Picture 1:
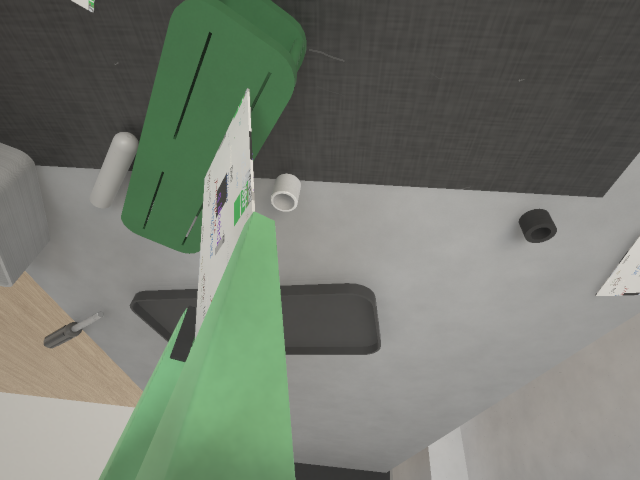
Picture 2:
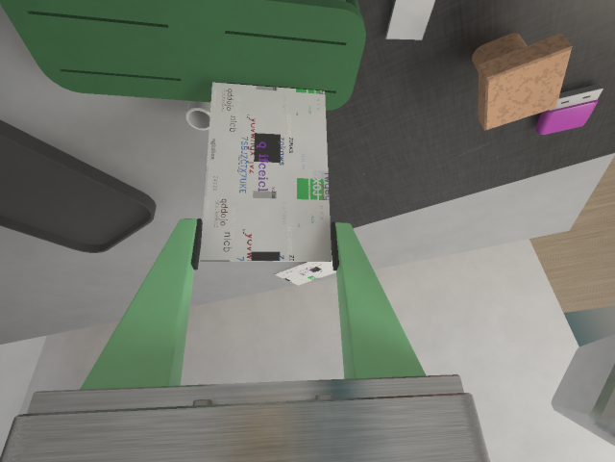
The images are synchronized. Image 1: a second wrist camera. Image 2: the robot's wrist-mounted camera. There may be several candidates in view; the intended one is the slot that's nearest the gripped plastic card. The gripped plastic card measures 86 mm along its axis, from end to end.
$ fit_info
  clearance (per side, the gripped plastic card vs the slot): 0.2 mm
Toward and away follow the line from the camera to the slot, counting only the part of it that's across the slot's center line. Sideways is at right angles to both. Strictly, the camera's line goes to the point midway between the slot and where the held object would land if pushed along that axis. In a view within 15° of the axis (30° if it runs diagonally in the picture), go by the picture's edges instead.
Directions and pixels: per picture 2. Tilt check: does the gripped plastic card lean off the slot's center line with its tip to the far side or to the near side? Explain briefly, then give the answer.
If it were straight, the gripped plastic card would be seen about 34° from end-on
It's seen about 50° from end-on
Its tail end leans 50 - 34 = 16° to the far side, so its tip points to the near side
=> near side
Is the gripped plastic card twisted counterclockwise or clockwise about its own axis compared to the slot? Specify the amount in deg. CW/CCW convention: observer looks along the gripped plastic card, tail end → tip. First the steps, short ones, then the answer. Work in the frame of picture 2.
Across its tip, its midline runs from [215, 82] to [321, 91]
Matched to the slot, that would run from [215, 82] to [321, 91]
So it's rolled about 0°
=> 0 degrees
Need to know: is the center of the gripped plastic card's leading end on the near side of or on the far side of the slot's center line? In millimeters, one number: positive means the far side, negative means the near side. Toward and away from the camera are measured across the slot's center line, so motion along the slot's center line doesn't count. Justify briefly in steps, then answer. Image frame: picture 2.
Picture 2: tip at [269, 87], slot at [284, 88]
Picture 1: tip at [224, 138], slot at [243, 124]
Let g be the gap along the axis, d the offset away from picture 2's camera, and s the offset to the right in picture 2
s ≈ -7.0 mm
In picture 2 it looks -0.3 mm out along the axis: 0.56 g + 0.82 d + 0.03 s = -0.3
In picture 1 it looks -4.8 mm across the axis (right is positive): 1.0 d - 0.01 s = -4.8
Solving: g = 7.0 mm, d = -4.9 mm
=> -4.9
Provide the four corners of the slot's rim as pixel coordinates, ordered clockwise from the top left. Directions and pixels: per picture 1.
[267, 73], [270, 75], [224, 164], [222, 162]
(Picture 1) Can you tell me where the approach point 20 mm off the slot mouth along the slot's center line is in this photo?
[232, 149]
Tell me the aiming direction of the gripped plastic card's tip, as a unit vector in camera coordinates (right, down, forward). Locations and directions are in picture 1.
[-0.15, -0.83, 0.54]
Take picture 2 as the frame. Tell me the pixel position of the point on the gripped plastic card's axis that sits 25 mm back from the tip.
[269, 132]
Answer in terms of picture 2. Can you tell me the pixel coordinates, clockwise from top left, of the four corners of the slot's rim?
[231, 82], [334, 91], [333, 93], [232, 85]
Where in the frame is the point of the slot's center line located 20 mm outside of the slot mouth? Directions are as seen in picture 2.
[284, 113]
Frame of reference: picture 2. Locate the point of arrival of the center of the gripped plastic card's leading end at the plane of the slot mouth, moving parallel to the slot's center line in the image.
[270, 78]
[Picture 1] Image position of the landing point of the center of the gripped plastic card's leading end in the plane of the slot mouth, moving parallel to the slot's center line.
[228, 130]
